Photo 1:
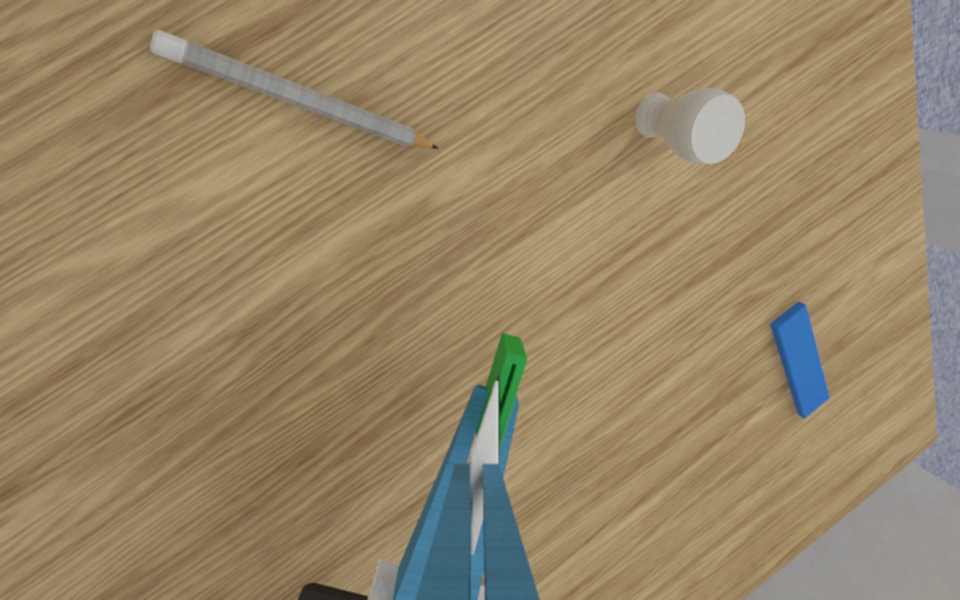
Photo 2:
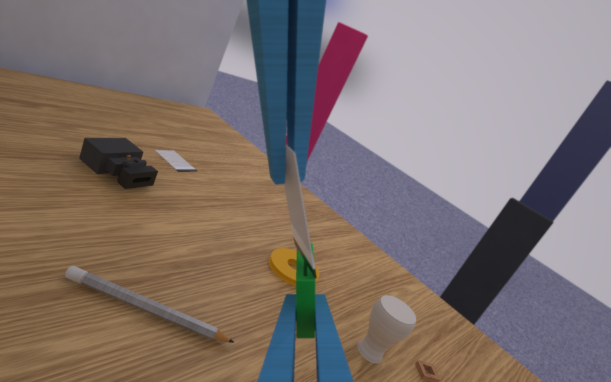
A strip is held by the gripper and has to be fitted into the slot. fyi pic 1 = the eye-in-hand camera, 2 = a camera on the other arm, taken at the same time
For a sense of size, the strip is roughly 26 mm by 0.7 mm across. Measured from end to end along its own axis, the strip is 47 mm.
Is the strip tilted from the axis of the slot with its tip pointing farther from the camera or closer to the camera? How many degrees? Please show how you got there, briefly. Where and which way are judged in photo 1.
Tip at (498, 415)
30 mm back along its center line: (483, 468)
If it were straight, that would be at (504, 460)
The difference has a component of 6.1 px farther from the camera
At about 3.63 px/mm, that's 6.1 / 3.63 = 1.7 mm
Its back end leans asin(1.7 / 30) = 3° that way, so its tip points closer to the camera
So: 3° closer

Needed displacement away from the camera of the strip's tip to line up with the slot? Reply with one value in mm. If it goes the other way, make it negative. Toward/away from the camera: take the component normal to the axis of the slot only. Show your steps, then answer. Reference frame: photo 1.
Photo 1: tip at (498, 415), slot at (501, 404)
Photo 2: tip at (304, 260), slot at (305, 259)
Let g be the gap along the axis, d the offset away from photo 1's camera, and s the offset to the right in photo 1
s ≈ -1.4 mm
In photo 1 it looks 3.0 mm out along the axis: 0.36 g + 0.93 d + 0.01 s = 3.0
In photo 2 it looks -0.2 mm out along the axis: 0.9 g - 0.4 d + 0.18 s = -0.2
Solving: g = 1.3 mm, d = 2.7 mm
So: -2.7

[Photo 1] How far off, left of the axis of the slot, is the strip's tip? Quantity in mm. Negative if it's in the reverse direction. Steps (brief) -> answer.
Tip at (498, 415), slot at (501, 404)
Gap along the axis ≈ 1.3 mm
Pushed straight in, it lands at (498, 413)
Its miss has a component of 4.6 px left
Scale that way ≈ 3.3 px/mm
Offset = 4.6 / 3.3 = 1.4 mm
So: 1.4

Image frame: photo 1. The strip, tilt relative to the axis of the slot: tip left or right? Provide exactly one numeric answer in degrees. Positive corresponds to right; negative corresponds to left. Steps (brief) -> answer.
Tip at (498, 415)
30 mm back along its center line: (483, 468)
If it were straight, that would be at (504, 460)
The difference has a component of 22.3 px left
At about 3.92 px/mm, that's 22.3 / 3.92 = 5.7 mm
Its back end leans asin(5.7 / 30) = 11° that way, so its tip points right
So: 11

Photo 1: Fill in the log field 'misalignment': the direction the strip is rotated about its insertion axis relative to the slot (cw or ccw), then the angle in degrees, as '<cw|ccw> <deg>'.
ccw 16
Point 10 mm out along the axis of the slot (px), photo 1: (503, 417)
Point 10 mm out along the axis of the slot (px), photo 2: (305, 235)
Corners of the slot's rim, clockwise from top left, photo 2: (303, 245), (306, 245), (307, 275), (303, 276)
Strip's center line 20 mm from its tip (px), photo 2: (296, 213)
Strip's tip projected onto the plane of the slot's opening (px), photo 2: (304, 263)

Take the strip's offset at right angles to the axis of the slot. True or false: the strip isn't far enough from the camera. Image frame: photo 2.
True
